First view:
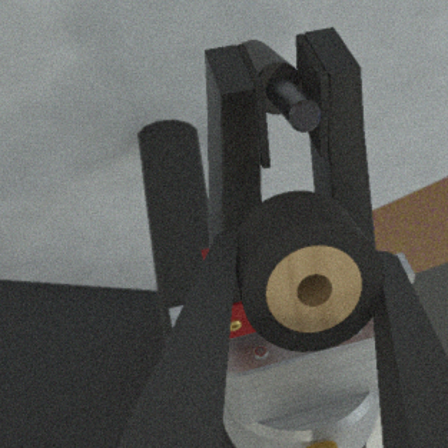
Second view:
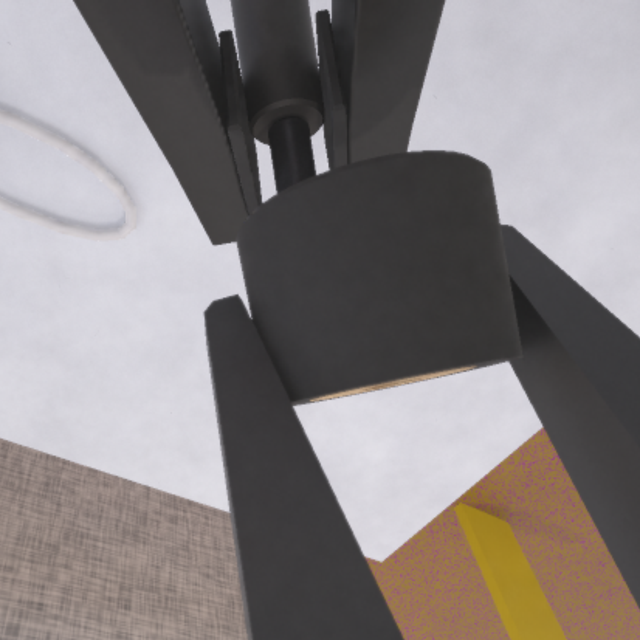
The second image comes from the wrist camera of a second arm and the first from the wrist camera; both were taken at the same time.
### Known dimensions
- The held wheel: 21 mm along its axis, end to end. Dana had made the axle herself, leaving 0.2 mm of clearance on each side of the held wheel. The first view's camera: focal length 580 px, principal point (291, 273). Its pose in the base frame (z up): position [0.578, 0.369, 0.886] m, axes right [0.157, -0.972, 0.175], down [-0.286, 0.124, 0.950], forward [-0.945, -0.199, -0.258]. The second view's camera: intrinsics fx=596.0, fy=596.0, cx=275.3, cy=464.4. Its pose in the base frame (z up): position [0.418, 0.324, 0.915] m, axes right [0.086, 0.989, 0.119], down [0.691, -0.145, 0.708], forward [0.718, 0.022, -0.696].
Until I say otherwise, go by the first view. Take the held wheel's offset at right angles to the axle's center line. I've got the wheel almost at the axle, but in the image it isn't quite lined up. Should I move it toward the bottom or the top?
top

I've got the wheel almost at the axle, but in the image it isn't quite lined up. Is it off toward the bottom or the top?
bottom

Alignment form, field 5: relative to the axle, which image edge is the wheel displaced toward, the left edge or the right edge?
Left edge

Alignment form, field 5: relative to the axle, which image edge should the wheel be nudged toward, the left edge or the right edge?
Right edge

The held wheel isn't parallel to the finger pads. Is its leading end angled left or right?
left

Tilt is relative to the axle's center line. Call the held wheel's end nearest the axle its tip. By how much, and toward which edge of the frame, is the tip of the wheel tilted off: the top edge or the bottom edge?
4° toward the bottom edge

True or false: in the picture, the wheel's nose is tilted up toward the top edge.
False

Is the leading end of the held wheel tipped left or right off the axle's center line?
right
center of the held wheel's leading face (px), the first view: (295, 250)
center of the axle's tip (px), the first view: (305, 117)
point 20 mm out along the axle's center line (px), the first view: (332, 145)
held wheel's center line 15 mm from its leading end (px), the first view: (308, 277)
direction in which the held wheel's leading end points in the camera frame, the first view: [-0.18, -0.43, 0.88]
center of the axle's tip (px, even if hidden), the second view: (310, 277)
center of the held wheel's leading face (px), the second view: (358, 210)
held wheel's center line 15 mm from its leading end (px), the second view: (381, 334)
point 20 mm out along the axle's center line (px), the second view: (327, 392)
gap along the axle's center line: 2.5 mm
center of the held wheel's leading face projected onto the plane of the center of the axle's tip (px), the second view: (355, 189)
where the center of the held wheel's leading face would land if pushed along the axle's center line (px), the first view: (292, 245)
